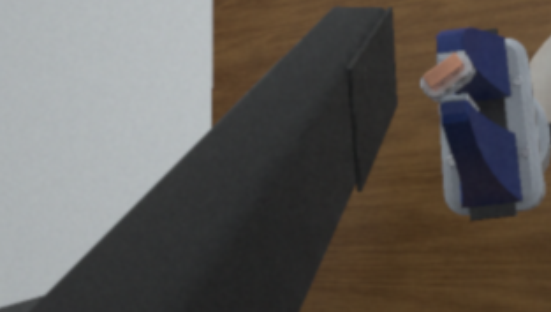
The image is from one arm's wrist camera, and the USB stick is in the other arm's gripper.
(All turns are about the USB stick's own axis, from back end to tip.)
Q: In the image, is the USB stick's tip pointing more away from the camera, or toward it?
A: Toward
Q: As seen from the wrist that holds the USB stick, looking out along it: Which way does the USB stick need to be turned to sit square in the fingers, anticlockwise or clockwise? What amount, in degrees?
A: 32° anticlockwise
